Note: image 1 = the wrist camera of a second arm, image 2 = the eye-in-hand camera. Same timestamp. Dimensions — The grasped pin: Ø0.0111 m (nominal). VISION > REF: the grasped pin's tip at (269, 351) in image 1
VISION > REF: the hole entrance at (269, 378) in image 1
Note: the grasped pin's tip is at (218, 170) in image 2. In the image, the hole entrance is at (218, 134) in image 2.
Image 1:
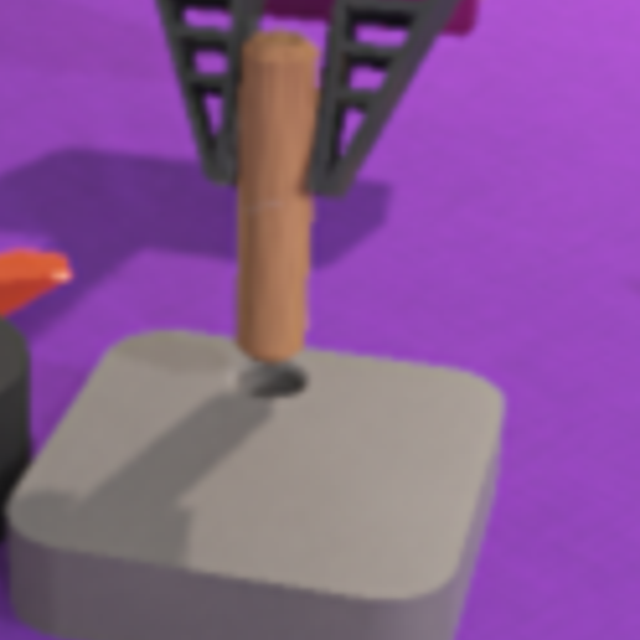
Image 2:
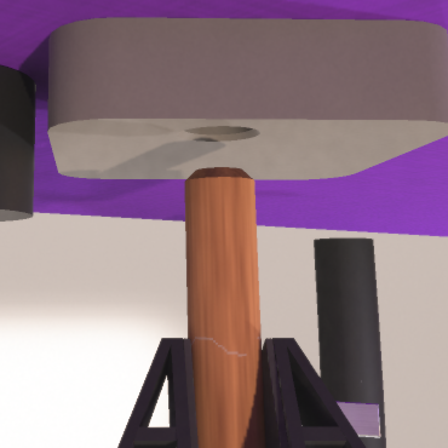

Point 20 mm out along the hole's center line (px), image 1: (273, 264)
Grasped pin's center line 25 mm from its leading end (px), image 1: (274, 204)
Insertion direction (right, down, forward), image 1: [-0.03, 0.86, 0.52]
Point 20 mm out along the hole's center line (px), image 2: (222, 262)
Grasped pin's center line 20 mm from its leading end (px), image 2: (223, 299)
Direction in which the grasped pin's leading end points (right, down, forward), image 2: [0.00, -0.97, 0.23]
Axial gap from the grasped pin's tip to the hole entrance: 6 mm
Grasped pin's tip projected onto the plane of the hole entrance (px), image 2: (217, 136)
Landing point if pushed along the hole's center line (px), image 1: (268, 383)
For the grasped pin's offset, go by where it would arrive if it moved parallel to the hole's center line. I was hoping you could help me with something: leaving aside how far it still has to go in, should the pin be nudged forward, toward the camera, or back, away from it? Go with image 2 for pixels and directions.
forward
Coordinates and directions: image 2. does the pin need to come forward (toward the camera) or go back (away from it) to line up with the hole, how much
forward, 2 mm
